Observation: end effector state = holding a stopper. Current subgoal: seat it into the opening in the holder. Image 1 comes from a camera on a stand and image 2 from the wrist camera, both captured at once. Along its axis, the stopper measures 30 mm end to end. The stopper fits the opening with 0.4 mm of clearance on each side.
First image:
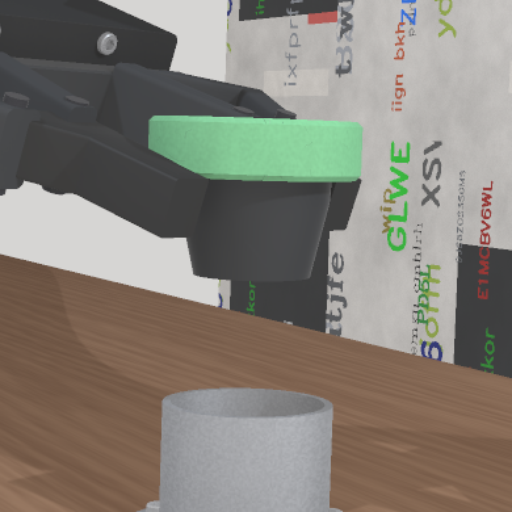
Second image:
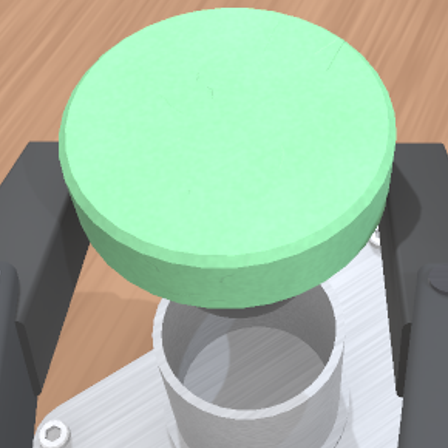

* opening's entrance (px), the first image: [247, 402]
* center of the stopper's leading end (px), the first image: [251, 275]
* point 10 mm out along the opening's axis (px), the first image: [249, 351]
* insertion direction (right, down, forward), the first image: [-0.04, 1.00, 0.07]
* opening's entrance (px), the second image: [249, 327]
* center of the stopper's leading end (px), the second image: [241, 251]
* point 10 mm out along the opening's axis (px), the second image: [245, 299]
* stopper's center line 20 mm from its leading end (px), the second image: [233, 169]
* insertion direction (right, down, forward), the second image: [0.00, 0.57, 0.82]
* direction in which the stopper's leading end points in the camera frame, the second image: [-0.01, 0.57, 0.82]
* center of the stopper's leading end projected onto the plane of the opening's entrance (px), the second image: [249, 327]
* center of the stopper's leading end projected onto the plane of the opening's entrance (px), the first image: [247, 402]
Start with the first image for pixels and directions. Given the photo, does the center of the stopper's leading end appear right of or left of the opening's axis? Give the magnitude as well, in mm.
0.1 mm left
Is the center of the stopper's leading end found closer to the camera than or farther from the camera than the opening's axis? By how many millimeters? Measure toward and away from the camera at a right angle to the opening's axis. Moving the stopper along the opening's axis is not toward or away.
0.1 mm closer
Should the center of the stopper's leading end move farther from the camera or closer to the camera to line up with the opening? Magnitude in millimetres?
0.1 mm farther
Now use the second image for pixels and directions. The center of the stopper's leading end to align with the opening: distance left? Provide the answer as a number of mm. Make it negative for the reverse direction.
+0.1
